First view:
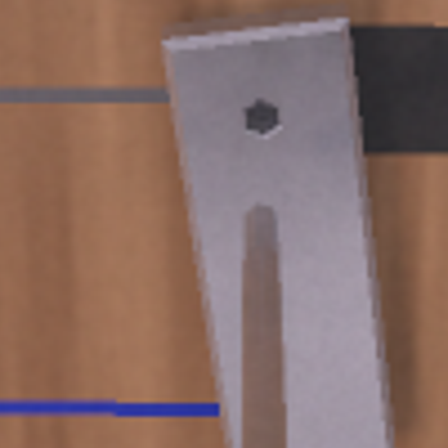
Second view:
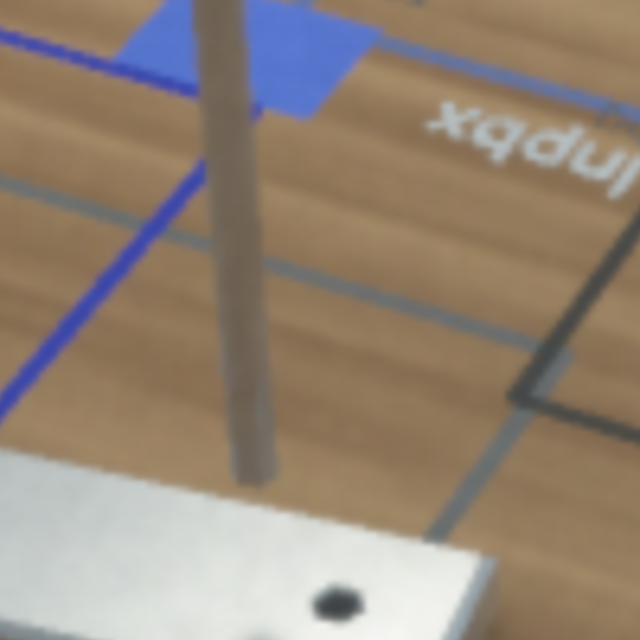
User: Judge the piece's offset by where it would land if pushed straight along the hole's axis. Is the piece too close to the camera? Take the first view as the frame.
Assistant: No.
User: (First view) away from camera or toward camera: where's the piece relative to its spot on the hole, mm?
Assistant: away from camera, 6.5 mm
